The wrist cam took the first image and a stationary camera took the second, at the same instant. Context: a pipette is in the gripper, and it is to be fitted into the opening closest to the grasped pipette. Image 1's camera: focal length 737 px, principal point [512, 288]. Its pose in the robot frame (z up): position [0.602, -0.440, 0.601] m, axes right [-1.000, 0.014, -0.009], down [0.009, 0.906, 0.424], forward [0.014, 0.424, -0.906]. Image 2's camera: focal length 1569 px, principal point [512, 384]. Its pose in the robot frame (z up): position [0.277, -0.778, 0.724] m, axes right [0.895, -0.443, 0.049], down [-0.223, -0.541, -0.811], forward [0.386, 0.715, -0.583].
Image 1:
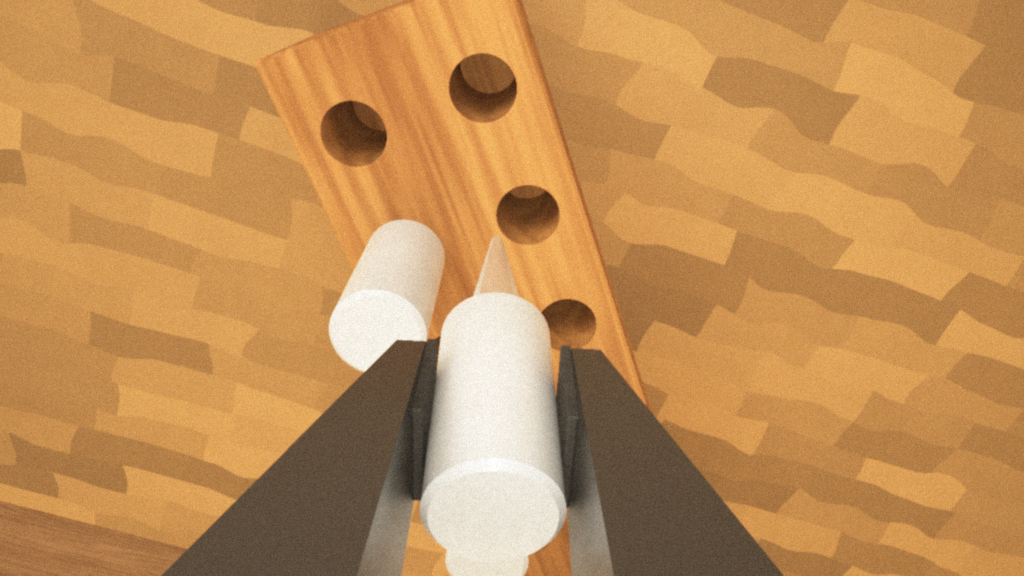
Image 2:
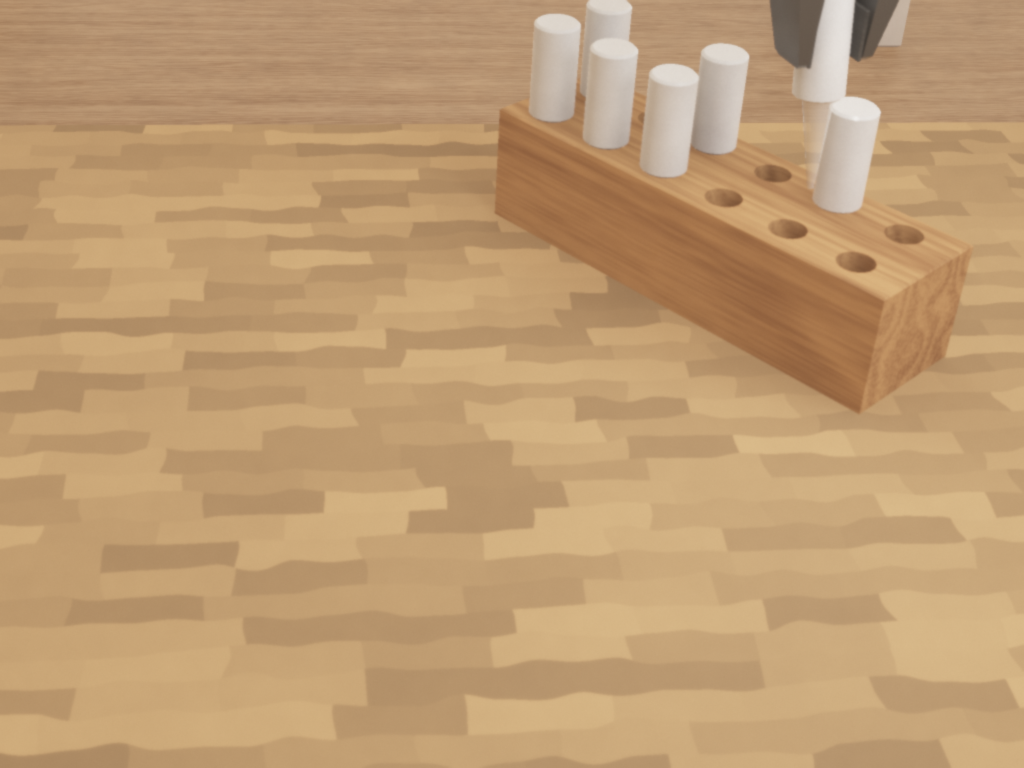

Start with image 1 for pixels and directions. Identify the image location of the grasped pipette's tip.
[496, 240]
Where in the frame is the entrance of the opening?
[527, 215]
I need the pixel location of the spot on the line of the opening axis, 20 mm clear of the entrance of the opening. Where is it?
[529, 248]
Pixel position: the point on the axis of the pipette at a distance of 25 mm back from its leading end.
[496, 304]
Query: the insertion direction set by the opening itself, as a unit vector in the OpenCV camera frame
[0.01, -0.42, 0.91]
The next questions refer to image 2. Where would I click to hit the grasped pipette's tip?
[810, 187]
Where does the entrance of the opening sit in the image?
[787, 229]
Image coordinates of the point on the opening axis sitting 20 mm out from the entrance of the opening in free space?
[796, 180]
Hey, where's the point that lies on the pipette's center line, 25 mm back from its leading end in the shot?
[815, 122]
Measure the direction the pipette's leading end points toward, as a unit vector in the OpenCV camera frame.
[0.01, 0.86, 0.51]
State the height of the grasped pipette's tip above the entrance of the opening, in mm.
16
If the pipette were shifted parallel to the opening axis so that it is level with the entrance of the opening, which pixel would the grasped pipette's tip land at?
[803, 225]
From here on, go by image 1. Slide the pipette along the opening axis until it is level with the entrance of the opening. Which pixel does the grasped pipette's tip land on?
[498, 215]
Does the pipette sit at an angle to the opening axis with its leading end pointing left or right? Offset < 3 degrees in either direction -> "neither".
neither
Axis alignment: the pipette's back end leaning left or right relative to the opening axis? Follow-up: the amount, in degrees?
1 degree right
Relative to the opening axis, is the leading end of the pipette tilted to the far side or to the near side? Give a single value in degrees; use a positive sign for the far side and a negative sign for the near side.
-6
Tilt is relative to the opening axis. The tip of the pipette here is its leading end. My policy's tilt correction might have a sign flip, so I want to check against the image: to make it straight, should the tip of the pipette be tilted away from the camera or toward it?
The tip should be tilted away from the camera.
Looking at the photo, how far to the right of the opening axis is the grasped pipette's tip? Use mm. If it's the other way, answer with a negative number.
-7
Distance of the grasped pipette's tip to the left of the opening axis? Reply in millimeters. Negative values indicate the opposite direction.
7
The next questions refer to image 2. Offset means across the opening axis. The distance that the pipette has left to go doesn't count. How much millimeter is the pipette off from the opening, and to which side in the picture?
5 mm to the right
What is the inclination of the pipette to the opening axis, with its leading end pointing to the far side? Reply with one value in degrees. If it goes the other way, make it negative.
-4
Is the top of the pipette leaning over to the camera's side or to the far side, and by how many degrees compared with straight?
To the far side, 4 degrees.
